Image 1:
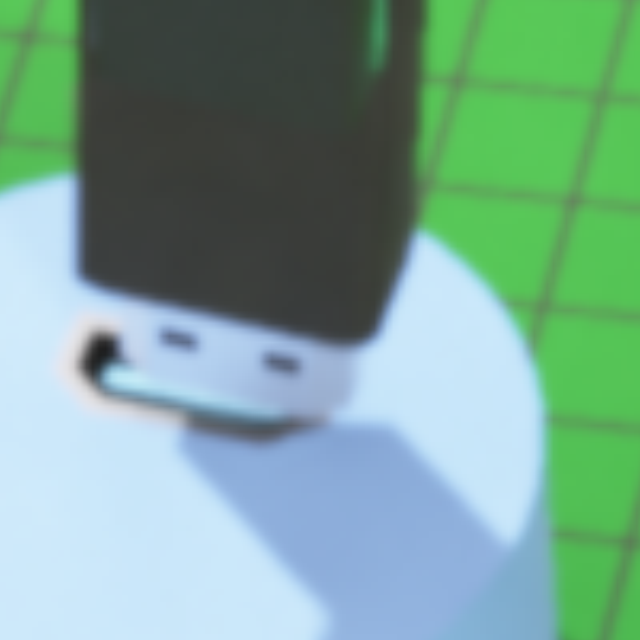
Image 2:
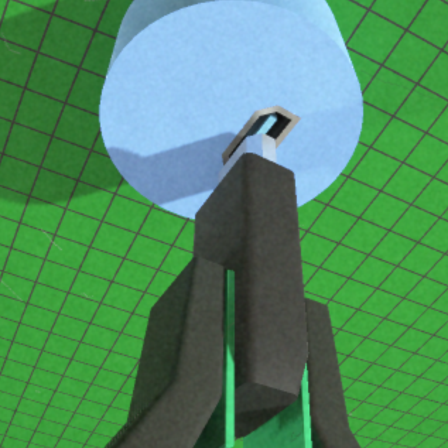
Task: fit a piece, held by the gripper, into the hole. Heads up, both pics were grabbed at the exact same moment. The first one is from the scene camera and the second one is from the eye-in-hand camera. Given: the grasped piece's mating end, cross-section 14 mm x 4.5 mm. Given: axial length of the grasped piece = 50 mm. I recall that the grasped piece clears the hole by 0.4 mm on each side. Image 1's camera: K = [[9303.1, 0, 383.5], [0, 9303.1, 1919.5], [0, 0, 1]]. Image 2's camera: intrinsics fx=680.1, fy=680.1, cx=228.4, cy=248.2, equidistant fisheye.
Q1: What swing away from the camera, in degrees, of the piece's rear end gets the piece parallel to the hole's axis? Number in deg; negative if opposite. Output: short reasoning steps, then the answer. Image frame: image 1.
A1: If it were straight, the piece would be seen about 45° from end-on
It's seen about 44° from end-on
Its rear end leans 45 - 44 = 1° toward the camera, so its tip points away from the camera
Final answer: 1
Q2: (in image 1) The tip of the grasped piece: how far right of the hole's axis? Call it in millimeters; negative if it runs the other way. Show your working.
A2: Tip at x=239, y=376, hole at x=196, y=382
Gap along the axis ≈ 2.1 mm
Pushed straight in, it lands at x=241, y=402
Its miss has a component of 43.0 px right
Scale that way ≈ 17.15 px/mm
Offset = 43.0 / 17.15 = 2.5 mm
Final answer: 2.5
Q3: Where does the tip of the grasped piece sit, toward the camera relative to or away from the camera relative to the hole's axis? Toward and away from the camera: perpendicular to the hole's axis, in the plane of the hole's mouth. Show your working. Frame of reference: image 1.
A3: Image 1: tip at x=239, y=376, hole at x=196, y=382
Image 2: tip at x=243, y=159, hole at x=256, y=142
Let g be the gap along the axis, d the offset away from image 1's camera, and s the offset to the right in image 1
s ≈ 2.5 mm
In image 1 it looks 0.1 mm out along the axis: 0.71 g + 0.71 d = 0.1
In image 2 it looks -2.6 mm across the axis (right is positive): 0.97 d - 0.26 s = -2.6
Solving: g = 2.2 mm, d = -2.0 mm
Final answer: toward
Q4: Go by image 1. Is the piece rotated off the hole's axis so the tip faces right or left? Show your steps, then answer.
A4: Tip at x=239, y=376
20 mm back along its center line: x=248, y=125
If it were straight, that would be at x=211, y=124
The difference has a component of 37.1 px right
At about 17.76 px/mm, that's 37.1 / 17.76 = 2.1 mm
Its rear end leans asin(2.1 / 20) = 6° that way, so its tip points left
Final answer: left
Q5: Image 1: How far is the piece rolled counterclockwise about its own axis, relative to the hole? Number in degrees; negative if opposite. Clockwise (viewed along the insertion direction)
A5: 3
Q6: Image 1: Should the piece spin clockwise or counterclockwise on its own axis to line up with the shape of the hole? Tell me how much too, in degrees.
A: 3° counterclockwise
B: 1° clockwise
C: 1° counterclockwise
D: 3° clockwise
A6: D
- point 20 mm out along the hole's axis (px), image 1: x=167, y=131
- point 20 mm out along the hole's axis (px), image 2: x=262, y=214
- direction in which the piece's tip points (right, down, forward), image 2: [0.01, -0.75, 0.66]
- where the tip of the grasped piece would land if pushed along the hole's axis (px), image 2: x=242, y=152
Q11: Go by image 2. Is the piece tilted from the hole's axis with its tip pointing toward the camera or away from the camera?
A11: toward
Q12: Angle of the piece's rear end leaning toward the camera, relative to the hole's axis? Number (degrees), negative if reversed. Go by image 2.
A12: -6
